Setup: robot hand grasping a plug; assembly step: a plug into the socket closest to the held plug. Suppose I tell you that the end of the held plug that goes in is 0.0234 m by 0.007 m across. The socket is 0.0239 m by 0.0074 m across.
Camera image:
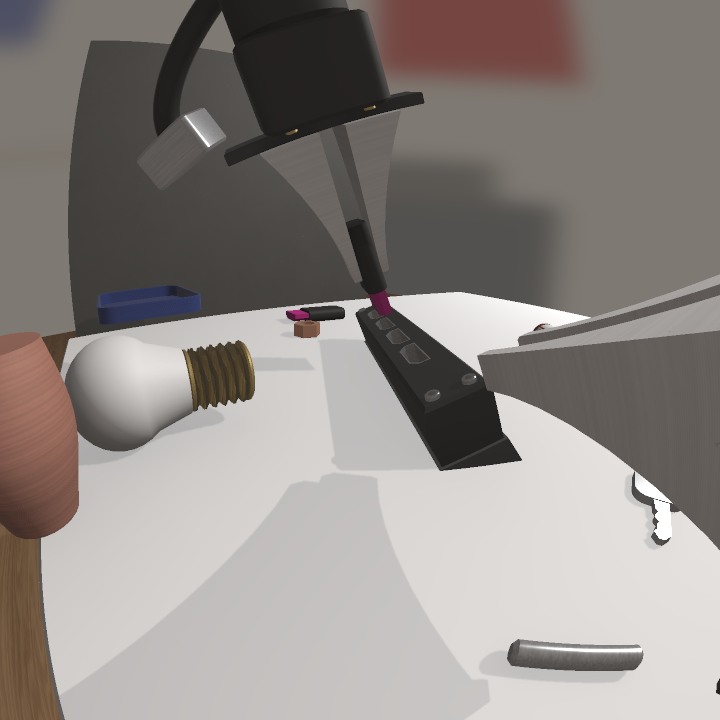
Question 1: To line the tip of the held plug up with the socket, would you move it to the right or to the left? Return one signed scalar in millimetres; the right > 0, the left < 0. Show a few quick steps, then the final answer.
Leading end at [381, 308], socket at [384, 323]
Gap along the axis ≈ 9.4 mm
Pushed straight in, it lands at [386, 322]
Its miss has a component of 2.7 px to the right
Scale that way ≈ 1.67 px/mm
Offset = 2.7 / 1.67 = 1.6 mm
So: -1.6
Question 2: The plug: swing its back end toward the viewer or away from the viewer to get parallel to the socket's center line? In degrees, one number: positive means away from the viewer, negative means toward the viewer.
9
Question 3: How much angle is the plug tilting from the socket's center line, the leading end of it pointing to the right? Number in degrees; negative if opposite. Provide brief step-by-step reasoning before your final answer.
Leading end at [381, 308]
50 mm back along its center line: [354, 229]
If it were straight, that would be at [350, 229]
The difference has a component of 3.1 px to the right
At about 1.8 px/mm, that's 3.1 / 1.8 = 1.7 mm
Its back end leans asin(1.7 / 50) = 2° that way, so its leading end points to the left
So: -2
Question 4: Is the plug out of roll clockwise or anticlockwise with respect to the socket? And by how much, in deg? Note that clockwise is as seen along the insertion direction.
Anticlockwise, 1°
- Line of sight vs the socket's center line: 74°
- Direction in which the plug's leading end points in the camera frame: [0.32, 0.82, 0.48]
